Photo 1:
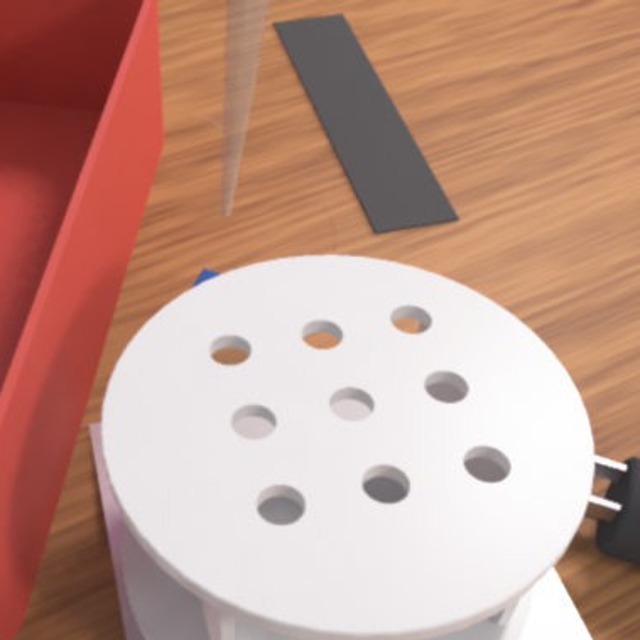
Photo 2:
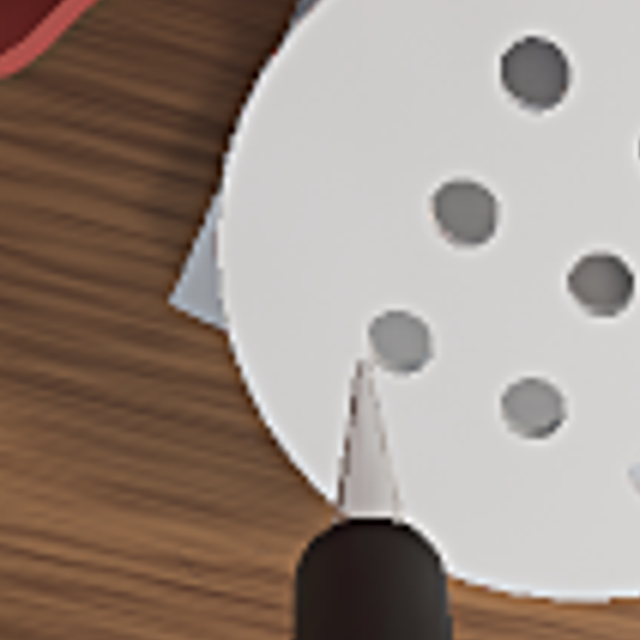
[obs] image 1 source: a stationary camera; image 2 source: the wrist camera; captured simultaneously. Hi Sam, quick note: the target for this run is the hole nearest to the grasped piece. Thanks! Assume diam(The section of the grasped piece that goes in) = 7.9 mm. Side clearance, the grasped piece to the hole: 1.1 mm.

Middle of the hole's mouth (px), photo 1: (253, 421)
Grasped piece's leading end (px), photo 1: (225, 213)
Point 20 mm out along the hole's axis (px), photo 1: (255, 358)
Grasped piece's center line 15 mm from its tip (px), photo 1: (234, 130)
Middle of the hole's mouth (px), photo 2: (464, 214)
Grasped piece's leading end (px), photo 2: (363, 365)
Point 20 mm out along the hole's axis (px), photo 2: (454, 259)
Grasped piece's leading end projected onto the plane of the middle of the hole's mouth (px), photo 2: (413, 209)
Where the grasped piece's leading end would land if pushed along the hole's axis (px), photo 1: (226, 437)
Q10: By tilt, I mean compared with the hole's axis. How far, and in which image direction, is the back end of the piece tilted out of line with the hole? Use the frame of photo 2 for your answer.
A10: 7° to the right
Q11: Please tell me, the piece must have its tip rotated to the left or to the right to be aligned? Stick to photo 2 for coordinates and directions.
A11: To the right.
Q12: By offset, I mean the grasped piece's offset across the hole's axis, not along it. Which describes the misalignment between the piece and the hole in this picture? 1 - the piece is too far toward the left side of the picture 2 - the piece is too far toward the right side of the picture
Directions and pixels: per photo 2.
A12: 1
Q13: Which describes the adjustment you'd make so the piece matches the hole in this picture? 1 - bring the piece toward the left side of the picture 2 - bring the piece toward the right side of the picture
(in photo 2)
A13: 2
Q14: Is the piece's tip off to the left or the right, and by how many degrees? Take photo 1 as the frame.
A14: The left, 5°
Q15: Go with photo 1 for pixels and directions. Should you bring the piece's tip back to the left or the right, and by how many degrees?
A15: The right, 5°
